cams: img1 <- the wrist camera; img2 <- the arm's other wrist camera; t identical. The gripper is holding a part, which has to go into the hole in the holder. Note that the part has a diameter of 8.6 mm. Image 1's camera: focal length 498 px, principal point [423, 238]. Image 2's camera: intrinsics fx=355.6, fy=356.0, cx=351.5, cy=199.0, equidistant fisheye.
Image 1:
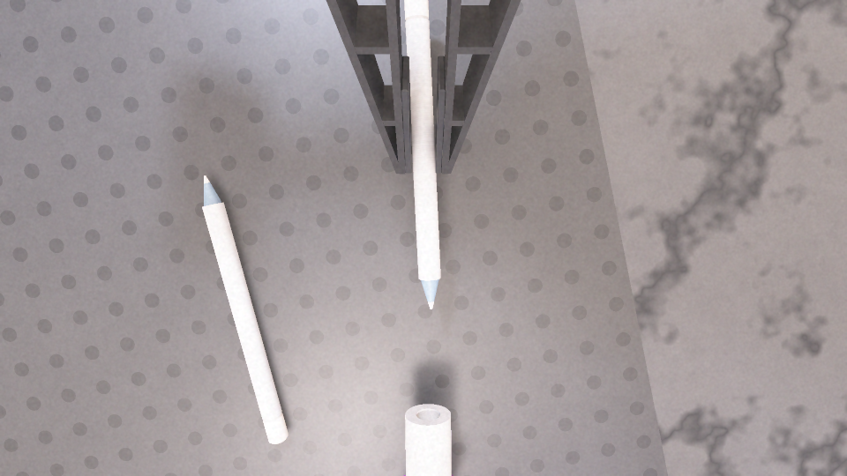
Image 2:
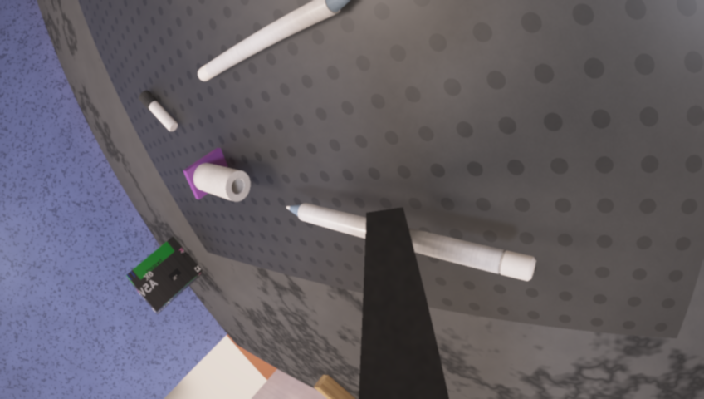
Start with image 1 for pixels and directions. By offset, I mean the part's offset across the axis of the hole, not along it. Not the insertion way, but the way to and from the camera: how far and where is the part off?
3.2 mm too close to the camera
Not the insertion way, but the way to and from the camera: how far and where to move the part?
3.2 mm farther from the camera
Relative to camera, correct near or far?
Far
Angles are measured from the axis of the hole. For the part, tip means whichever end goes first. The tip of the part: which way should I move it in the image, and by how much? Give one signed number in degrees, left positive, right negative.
2°
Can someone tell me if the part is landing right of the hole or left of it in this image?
It's landing right of it.
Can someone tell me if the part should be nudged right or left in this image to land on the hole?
It should be nudged left.
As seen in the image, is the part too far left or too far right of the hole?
Too far right
